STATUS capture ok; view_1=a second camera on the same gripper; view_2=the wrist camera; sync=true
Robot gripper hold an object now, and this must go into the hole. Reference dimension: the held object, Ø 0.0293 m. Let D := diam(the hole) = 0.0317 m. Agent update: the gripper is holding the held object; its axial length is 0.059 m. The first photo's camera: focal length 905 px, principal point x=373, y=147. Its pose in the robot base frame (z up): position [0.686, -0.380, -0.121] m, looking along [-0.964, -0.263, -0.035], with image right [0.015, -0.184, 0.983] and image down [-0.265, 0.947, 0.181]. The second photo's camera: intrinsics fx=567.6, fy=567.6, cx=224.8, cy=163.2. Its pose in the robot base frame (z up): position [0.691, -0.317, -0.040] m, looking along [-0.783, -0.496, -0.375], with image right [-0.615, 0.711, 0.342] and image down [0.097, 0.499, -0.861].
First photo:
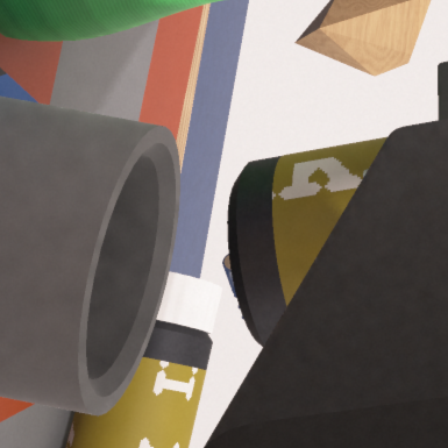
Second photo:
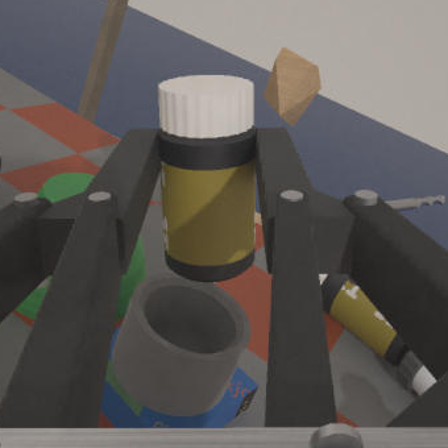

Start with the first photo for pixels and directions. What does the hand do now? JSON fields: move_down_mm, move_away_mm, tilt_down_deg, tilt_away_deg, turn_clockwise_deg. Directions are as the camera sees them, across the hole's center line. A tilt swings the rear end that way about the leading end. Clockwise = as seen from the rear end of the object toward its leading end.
{"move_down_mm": 4.2, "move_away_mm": -6.7, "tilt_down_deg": 19, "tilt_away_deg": 9, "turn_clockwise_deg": 0}
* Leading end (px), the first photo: x=255, y=260
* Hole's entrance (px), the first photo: x=136, y=267
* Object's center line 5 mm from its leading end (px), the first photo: x=288, y=255
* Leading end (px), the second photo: x=210, y=261
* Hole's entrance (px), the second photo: x=192, y=312
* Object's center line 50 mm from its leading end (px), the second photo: x=206, y=113
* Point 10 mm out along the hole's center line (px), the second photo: x=202, y=288
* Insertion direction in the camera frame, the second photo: [-0.34, 0.86, 0.38]
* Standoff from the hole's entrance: 15.4 mm
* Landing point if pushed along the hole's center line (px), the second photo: x=195, y=297
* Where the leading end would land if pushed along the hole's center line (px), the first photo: x=154, y=241

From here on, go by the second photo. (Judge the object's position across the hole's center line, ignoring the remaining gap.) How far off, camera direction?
7.9 mm too far from the camera.

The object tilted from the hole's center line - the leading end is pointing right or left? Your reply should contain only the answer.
Right

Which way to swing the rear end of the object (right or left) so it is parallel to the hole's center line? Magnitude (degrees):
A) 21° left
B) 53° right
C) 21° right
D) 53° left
C
